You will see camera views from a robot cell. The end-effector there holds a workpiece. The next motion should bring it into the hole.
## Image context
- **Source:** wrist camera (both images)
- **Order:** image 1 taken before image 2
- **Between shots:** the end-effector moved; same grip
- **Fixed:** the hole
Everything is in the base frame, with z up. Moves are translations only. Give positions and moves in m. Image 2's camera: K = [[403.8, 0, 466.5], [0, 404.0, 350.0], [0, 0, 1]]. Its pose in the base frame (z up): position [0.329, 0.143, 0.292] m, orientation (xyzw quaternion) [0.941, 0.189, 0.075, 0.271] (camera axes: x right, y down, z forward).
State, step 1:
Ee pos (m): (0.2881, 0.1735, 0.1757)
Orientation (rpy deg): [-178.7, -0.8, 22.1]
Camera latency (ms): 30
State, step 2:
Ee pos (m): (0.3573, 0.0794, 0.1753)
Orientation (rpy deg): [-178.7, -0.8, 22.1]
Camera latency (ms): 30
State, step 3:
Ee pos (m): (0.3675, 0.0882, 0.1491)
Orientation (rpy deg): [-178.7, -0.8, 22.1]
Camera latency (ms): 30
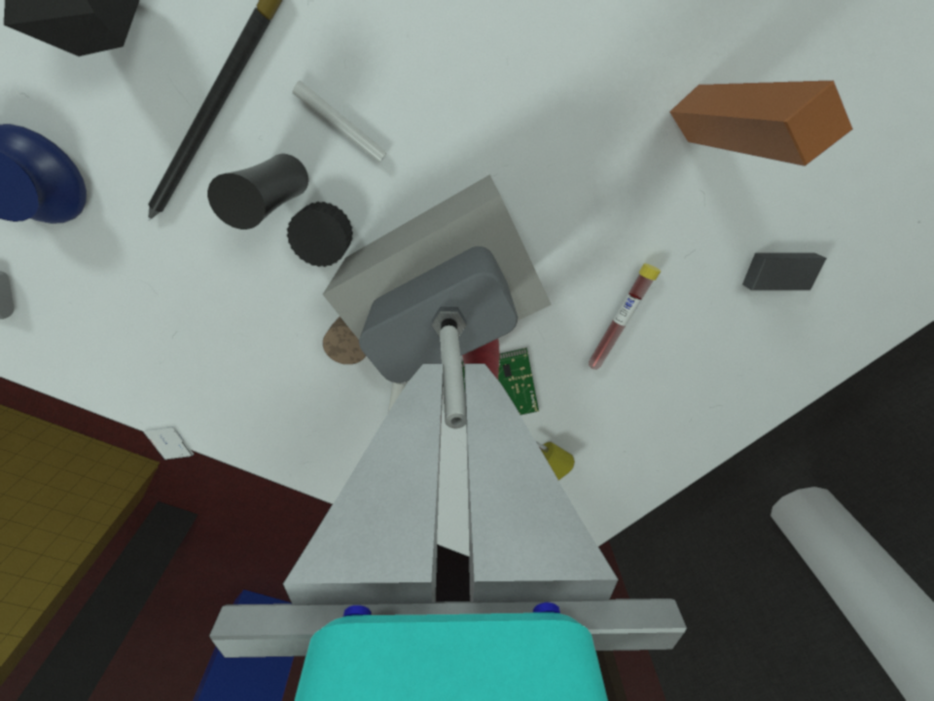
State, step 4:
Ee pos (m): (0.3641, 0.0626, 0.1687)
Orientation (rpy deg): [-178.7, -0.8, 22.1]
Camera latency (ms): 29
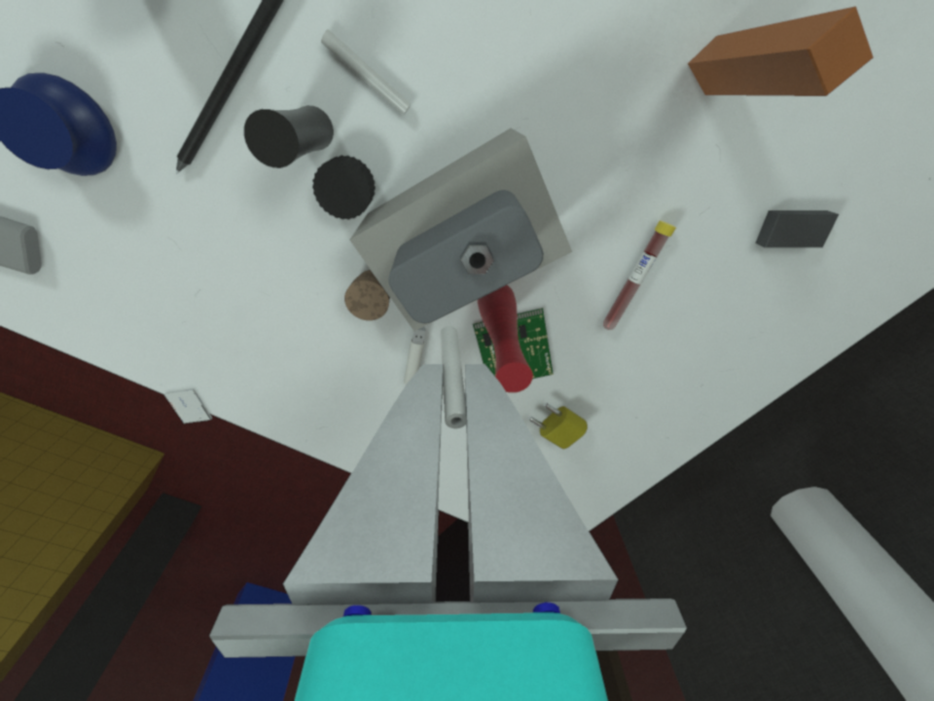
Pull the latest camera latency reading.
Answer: 29 ms
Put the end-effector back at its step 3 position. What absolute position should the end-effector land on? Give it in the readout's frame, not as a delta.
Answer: (0.3675, 0.0882, 0.1491)
